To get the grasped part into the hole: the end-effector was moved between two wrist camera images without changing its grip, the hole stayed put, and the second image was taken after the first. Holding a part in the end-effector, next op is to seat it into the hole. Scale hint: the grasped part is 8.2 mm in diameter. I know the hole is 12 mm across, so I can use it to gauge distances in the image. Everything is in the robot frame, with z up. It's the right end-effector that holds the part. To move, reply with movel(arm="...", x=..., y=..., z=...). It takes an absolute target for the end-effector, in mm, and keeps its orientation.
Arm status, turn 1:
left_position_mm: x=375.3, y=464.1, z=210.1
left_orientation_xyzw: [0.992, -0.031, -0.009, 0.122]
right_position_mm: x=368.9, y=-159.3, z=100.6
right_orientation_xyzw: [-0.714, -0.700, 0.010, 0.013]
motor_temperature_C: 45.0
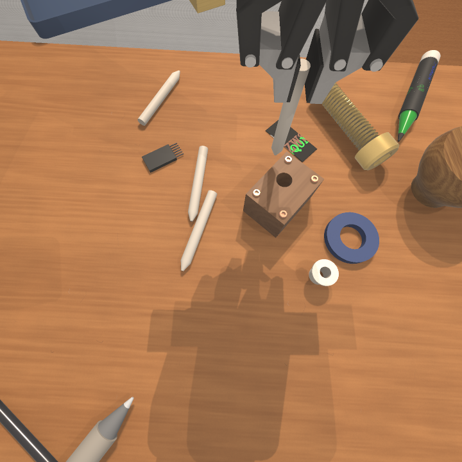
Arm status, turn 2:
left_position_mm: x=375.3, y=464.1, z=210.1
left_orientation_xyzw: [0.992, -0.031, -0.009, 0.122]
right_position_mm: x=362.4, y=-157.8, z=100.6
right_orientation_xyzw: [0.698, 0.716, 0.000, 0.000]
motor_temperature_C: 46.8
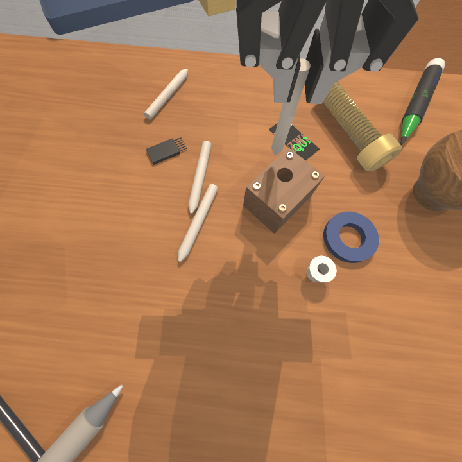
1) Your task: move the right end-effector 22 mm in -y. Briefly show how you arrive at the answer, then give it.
Now at x=362.4, y=-157.8, z=100.6
Move by x=0.0, y=-22.0, z=0.0
x: 362.4 + 0.0 = 362.4
y: -157.8 - 22.0 = -179.8
z: 100.6 + 0.0 = 100.6
Final answer: movel(arm="right", x=362.4, y=-179.8, z=100.6)

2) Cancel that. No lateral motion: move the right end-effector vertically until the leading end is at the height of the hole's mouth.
movel(arm="right", x=362.4, y=-157.8, z=92.2)

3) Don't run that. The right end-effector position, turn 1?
x=368.9, y=-159.3, z=100.6
